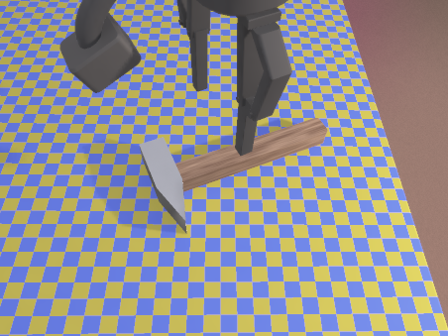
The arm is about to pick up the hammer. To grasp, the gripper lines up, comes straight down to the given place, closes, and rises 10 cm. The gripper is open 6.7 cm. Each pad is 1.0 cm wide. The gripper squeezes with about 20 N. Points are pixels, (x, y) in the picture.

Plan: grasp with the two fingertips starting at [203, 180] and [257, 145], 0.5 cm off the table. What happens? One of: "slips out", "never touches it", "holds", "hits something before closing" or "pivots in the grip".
hits something before closing
